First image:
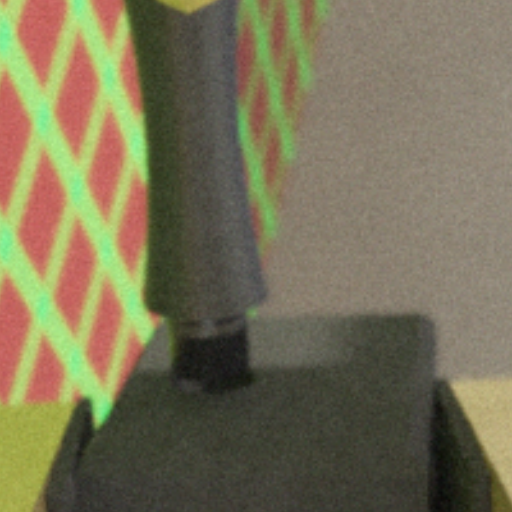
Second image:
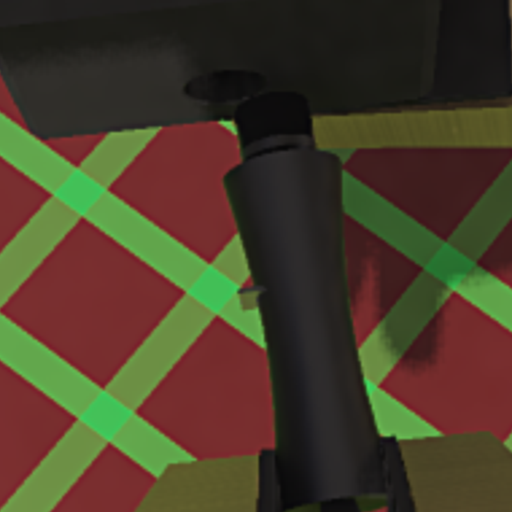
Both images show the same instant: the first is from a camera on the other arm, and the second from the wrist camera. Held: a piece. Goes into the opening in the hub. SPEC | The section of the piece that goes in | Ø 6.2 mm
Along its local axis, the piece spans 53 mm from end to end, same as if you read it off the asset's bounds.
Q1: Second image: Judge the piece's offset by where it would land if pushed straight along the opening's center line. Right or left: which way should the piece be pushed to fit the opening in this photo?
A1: It should be pushed to the left.

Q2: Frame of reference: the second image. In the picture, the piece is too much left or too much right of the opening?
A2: Too much right

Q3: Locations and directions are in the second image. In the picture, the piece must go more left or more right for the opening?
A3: More left

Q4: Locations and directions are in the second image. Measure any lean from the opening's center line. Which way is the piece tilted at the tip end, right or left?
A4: Left
